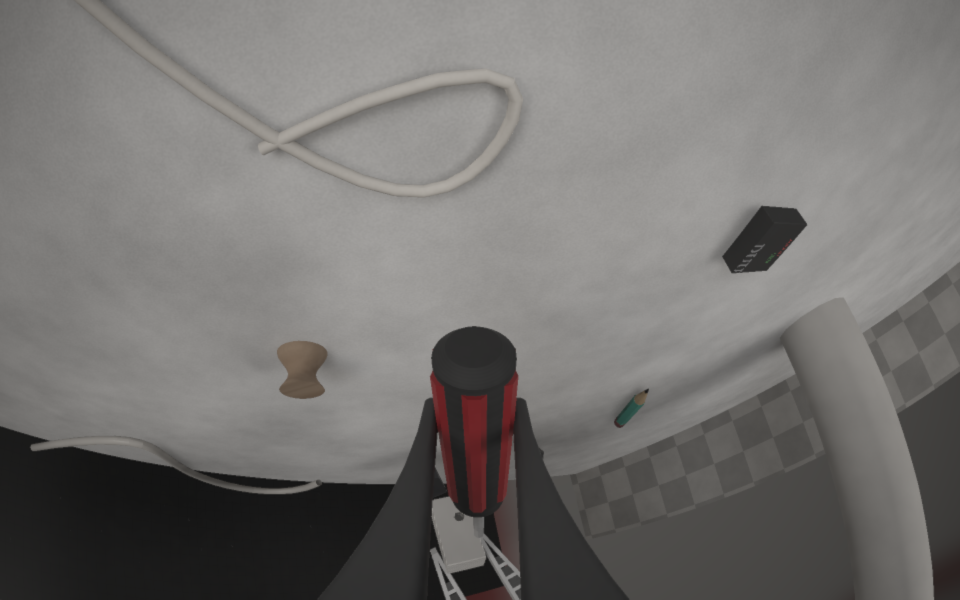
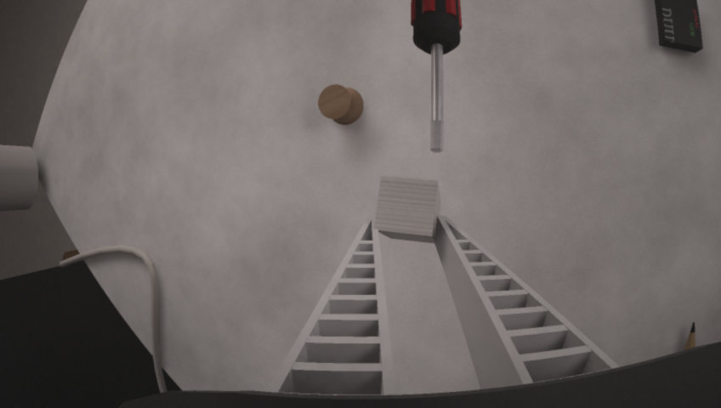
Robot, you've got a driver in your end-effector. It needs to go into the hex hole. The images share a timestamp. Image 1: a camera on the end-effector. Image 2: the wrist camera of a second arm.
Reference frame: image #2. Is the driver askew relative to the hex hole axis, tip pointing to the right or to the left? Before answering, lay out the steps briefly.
Tip at (436, 150)
50 mm back along its center line: (436, 27)
If it were straight, that would be at (445, 24)
The difference has a component of 9.0 px to the left
At about 2.67 px/mm, that's 9.0 / 2.67 = 3.4 mm
Its rear end leans asin(3.4 / 50) = 4° that way, so its tip points to the right
Final answer: right
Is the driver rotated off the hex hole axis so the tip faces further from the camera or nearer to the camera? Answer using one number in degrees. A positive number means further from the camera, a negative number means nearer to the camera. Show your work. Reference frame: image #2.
Tip at (436, 150)
50 mm back along its center line: (436, 27)
If it were straight, that would be at (445, 24)
The difference has a component of 3.0 px further from the camera
At about 1.5 px/mm, that's 3.0 / 1.5 = 2.0 mm
Its rear end leans asin(2.0 / 50) = 2° that way, so its tip points nearer to the camera
Final answer: -2
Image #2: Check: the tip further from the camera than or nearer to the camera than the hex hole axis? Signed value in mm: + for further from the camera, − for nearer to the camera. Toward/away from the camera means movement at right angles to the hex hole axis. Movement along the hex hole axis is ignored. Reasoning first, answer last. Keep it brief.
Image #2: tip at (436, 150), hex hole at (422, 191)
Image #1: tip at (478, 533), hex hole at (459, 516)
Let g be the gap along the axis, d the offset away from image #2's camera, and s the offset to the right in image #2
s ≈ 3.4 mm
In image #2 it looks 13.8 mm out along the axis: 0.98 g - 0.19 d = 13.8
In image #1 it looks -6.9 mm out along the axis: 0.34 g + 0.86 d + 0.39 s = -6.9
Solving: g = 11.4 mm, d = -14.1 mm
Final answer: -14.1
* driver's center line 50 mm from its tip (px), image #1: (477, 486)
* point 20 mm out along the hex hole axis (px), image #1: (460, 500)
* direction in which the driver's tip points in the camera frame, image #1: [0.01, 0.77, 0.64]
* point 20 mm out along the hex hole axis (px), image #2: (428, 138)
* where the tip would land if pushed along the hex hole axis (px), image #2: (433, 184)
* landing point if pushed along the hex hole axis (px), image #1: (477, 541)
